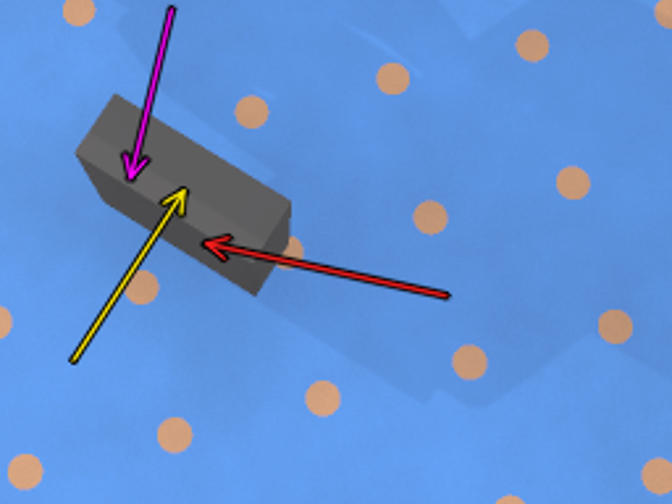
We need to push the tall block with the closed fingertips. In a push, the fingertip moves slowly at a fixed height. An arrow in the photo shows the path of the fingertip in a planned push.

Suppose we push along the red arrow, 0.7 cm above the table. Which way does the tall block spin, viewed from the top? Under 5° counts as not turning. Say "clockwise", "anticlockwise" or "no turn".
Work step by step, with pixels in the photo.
The push goes from [446, 295] to [206, 243].
In the photo, it goes mostly left.
The center of mass is at [189, 201]. Projected to the push's height, it's at [194, 218].
The push's line passes below the center of mass.
Pushing left, below the center of mass, turns it clockwise.
Answer: clockwise
